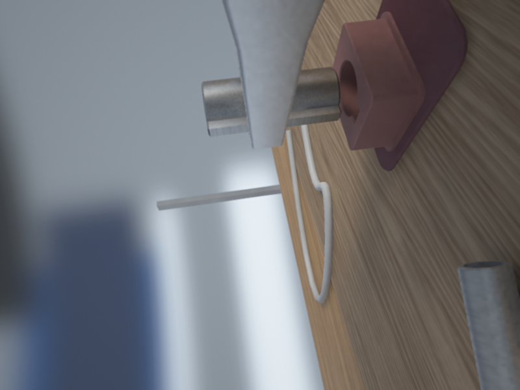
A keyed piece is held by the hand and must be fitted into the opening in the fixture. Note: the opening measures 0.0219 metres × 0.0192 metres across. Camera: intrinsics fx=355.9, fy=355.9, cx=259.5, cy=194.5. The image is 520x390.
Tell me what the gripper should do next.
It's lined up and straight, so guide it straight in.
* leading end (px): [333, 91]
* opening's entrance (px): [347, 89]
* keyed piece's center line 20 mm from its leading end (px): [277, 98]
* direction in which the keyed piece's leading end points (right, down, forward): [0.99, -0.14, 0.07]
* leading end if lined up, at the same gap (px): [333, 91]
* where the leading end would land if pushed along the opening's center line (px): [347, 89]
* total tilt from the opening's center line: 0°
